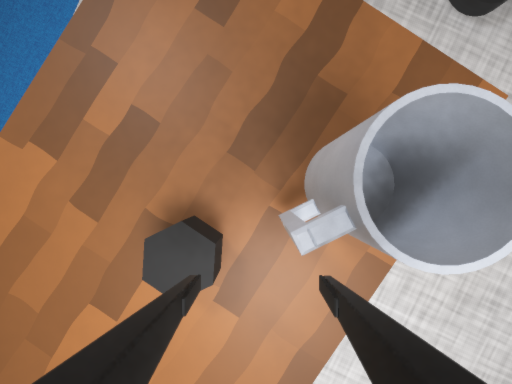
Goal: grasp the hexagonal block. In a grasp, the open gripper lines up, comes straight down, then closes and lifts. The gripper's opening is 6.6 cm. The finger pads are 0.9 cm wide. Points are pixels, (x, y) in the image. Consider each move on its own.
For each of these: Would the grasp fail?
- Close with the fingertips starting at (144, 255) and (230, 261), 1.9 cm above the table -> No
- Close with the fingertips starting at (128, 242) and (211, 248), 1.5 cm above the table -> Yes
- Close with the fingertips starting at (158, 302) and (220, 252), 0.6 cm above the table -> Yes
